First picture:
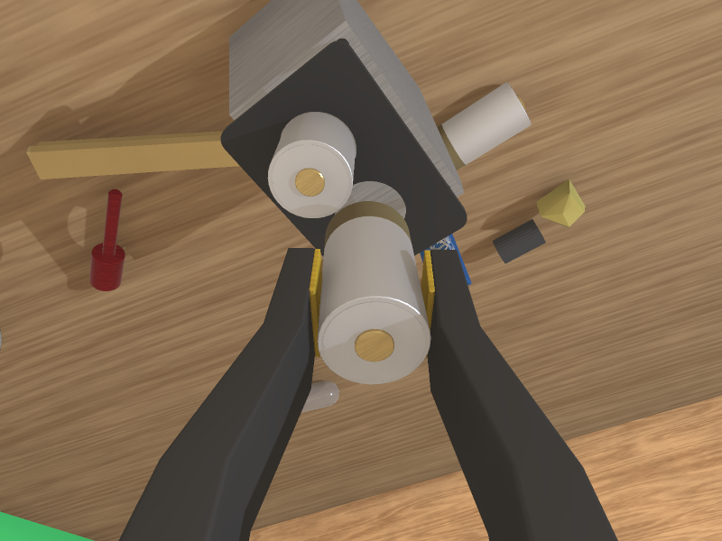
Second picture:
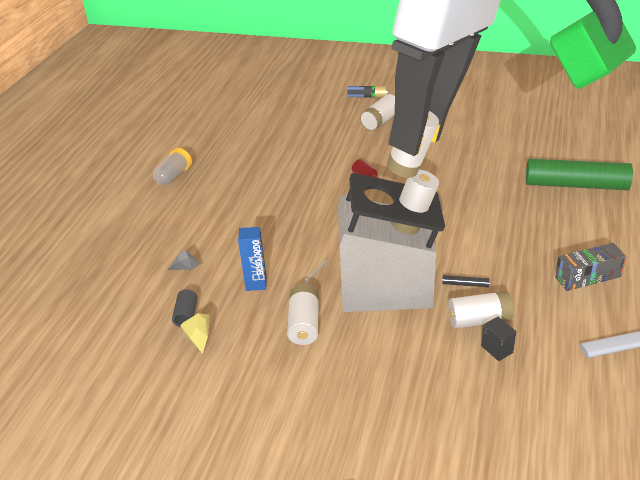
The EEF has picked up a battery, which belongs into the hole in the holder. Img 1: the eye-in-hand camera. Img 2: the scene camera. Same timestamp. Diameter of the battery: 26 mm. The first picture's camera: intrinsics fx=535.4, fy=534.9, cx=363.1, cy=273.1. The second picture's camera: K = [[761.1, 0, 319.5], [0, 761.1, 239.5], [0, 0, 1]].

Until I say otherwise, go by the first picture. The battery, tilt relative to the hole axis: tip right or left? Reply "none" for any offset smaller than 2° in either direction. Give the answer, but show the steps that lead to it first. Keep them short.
Tip at [367, 239]
50 mm back along its center line: [374, 343]
If it were straight, that would be at [364, 350]
The difference has a component of 9.4 px right
At about 4.36 px/mm, that's 9.4 / 4.36 = 2.2 mm
Its back end leans asin(2.2 / 50) = 3° that way, so its tip points left
=> Left

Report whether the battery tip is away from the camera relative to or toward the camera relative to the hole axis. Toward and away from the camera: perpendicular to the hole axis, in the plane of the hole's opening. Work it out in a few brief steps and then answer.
The first picture: tip at [367, 239], hole at [370, 214]
The second picture: tip at [402, 167], hole at [379, 195]
Let g be the gap along the axis, d the offset away from the first picture's camera, and s the offset to the right in the first picture
s ≈ -0.7 mm
In the first picture it looks 7.5 mm out along the axis: 0.47 g + 0.88 d = 7.5
In the second picture it looks 26.9 mm out along the axis: 0.84 g + 0.2 d - 0.5 s = 26.9
Solving: g = 33.9 mm, d = -9.6 mm
=> Toward
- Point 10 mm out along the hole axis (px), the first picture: [369, 228]
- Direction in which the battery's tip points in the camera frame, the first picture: [-0.03, -0.53, 0.85]
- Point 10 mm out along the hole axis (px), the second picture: [383, 185]
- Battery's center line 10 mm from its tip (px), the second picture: [406, 158]
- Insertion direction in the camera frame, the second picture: [-0.25, 0.76, 0.60]
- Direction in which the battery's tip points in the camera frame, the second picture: [-0.26, 0.72, 0.65]
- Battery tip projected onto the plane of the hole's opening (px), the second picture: [389, 200]
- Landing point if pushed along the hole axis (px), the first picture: [368, 191]

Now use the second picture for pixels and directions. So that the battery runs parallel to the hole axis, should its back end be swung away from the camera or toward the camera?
Away

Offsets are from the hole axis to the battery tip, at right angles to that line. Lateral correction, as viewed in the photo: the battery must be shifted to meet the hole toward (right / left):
Left

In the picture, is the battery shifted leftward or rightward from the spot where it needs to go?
It's shifted rightward.
